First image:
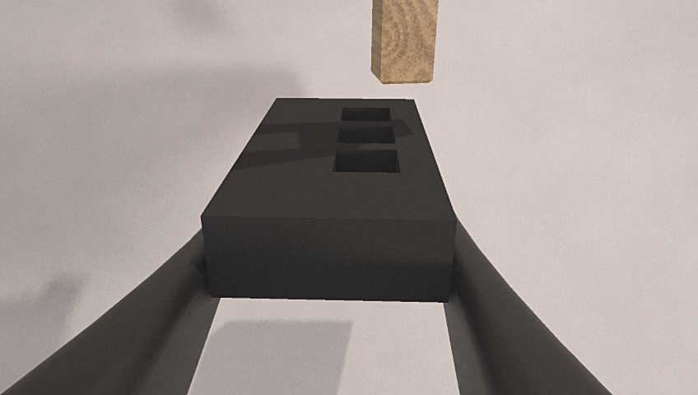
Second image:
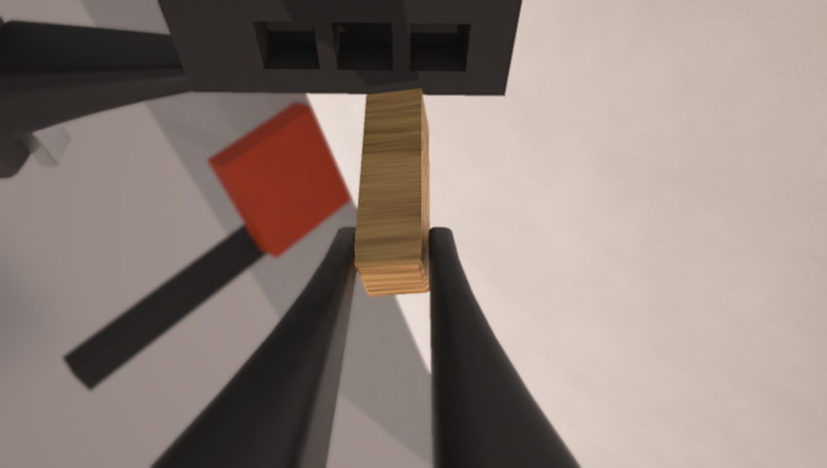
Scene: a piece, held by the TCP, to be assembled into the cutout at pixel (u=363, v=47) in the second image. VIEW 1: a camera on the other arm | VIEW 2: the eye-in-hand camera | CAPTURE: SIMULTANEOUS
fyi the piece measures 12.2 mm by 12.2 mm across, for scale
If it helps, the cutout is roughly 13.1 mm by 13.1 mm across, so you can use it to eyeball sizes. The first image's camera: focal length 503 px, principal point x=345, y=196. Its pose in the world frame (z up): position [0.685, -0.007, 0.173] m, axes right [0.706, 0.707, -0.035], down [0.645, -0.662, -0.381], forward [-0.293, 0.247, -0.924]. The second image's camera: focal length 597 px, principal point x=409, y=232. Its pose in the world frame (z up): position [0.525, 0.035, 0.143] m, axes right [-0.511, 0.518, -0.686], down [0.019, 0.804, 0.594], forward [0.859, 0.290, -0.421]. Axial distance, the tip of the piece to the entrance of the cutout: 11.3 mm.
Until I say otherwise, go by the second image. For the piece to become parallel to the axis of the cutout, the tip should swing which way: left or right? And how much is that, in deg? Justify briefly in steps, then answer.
Tip at x=398, y=109
30 mm back along its center line: x=395, y=217
If it were straight, that would be at x=395, y=217
The difference has a component of 0.0 px right
At about 5.07 px/mm, that's 0.0 / 5.07 = 0.0 mm
Its tail end leans asin(0.0 / 30) = 0° that way
Final answer: 0 degrees

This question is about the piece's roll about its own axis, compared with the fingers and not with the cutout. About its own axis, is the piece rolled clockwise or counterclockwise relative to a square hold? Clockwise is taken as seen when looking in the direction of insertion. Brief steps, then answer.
Across its tip, its midline runs from x=375, y=112 to x=421, y=107
Square in the fingers, that would run from x=375, y=109 to x=422, y=109
So it's rolled about 8° counterclockwise
Final answer: counterclockwise

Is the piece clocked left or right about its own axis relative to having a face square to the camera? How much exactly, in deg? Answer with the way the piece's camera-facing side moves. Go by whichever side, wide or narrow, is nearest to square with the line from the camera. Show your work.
Across its tip, its midline runs from x=375, y=112 to x=421, y=107
Square to the camera, that would run from x=375, y=108 to x=422, y=110
So it's rolled about 11° left
Final answer: left, 11 degrees

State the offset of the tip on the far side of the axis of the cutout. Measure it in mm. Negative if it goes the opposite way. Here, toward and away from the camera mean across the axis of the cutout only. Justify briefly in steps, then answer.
The second image: tip at x=398, y=109, cutout at x=363, y=47
The first image: tip at x=400, y=78, cutout at x=366, y=134
Let g be the gap along the axis, d the offset away from the second image's camera, and s the offset to the right in the second image
s ≈ 8.7 mm
In the second image it looks 12.5 mm out along the axis: 0.63 g + 0.78 d - 0.04 s = 12.5
In the first image it looks 13.2 mm out along the axis: 0.95 g - 0.02 d + 0.31 s = 13.2
Solving: g = 11.2 mm, d = 7.4 mm
Final answer: +7.4

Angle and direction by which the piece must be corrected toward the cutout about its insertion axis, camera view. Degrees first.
9° clockwise

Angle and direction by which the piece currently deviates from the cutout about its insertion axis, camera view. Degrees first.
9° counterclockwise

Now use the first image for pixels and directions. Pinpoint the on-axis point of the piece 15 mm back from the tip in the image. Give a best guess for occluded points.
x=403, y=12

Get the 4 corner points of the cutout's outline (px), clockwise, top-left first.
x=339, y=125, x=392, y=126, x=395, y=143, x=336, y=142

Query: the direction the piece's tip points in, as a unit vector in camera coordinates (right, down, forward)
[0.00, 0.91, 0.42]

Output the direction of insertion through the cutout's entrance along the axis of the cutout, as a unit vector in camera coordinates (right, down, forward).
[0.00, 0.91, 0.42]

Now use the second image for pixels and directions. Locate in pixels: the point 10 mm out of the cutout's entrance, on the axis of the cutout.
x=360, y=77

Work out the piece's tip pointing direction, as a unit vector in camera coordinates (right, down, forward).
[0.01, -0.83, 0.56]

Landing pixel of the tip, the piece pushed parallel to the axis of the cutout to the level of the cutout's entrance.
x=399, y=75

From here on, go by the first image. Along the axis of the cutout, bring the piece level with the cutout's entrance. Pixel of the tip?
x=398, y=124
